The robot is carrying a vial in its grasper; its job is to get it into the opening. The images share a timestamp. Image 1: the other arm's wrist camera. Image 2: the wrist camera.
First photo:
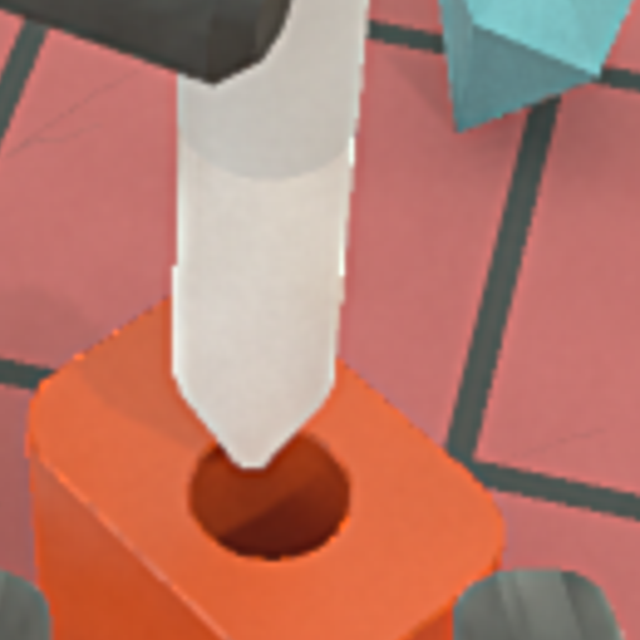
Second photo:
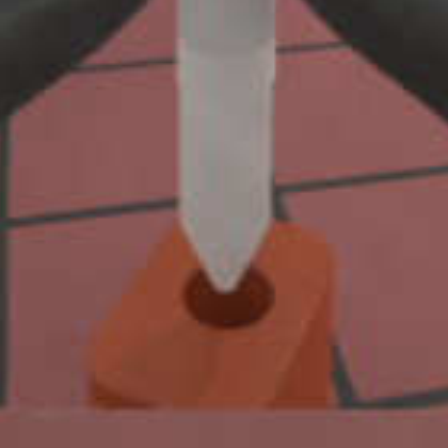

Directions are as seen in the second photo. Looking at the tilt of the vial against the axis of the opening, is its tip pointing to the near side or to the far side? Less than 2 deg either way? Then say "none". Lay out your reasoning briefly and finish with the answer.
Tip at (224, 283)
30 mm back along its center line: (225, 91)
If it were straight, that would be at (225, 91)
The difference has a component of 0.0 px to the far side
At about 4.28 px/mm, that's 0.0 / 4.28 = 0.0 mm
Its top leans asin(0.0 / 30) = 0° that way
So: none
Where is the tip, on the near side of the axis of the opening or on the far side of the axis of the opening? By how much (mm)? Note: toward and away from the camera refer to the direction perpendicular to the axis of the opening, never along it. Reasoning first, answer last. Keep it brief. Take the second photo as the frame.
The second photo: tip at (224, 283), opening at (228, 292)
The first photo: tip at (250, 453), opening at (270, 491)
Let g be the gap along the axis, d the offset away from the second photo's camera, and s the offset to the right in the second photo
s ≈ -0.5 mm
In the second photo it looks 1.1 mm out along the axis: 0.74 g + 0.67 d = 1.1
In the first photo it looks -1.7 mm across the axis (right is positive): 0.93 d - 0.37 s = -1.7
Solving: g = 3.3 mm, d = -2.0 mm
So: 2.0 mm to the near side
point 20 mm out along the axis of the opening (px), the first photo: (279, 333)
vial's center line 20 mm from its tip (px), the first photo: (258, 290)
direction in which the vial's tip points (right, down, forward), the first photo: [-0.03, 0.59, 0.80]
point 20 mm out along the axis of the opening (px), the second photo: (228, 169)
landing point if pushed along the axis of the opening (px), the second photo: (224, 303)
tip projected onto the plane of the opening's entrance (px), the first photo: (249, 477)
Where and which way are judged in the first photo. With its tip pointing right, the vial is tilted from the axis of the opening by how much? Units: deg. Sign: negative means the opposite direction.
0
